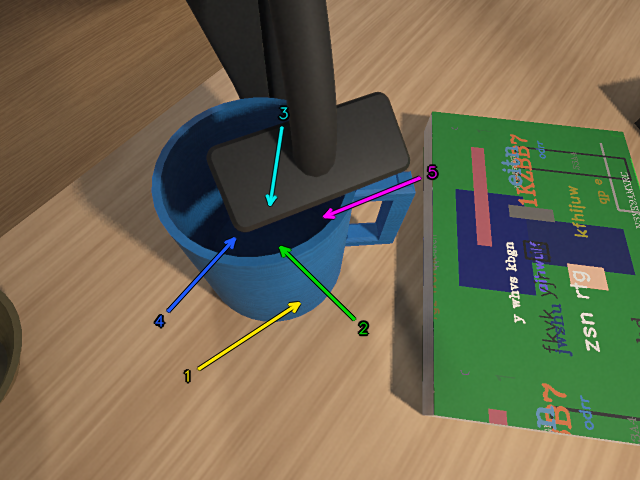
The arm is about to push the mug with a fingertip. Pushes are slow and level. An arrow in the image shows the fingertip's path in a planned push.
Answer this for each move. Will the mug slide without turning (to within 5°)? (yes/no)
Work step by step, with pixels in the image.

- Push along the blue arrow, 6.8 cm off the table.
Center of mass: (280, 227)
Path: (168, 310) to (234, 239)
Looking along the push, its line passes 0.1 cm left of the center of mass.
That leaves almost no lever to turn it.
Answer: yes
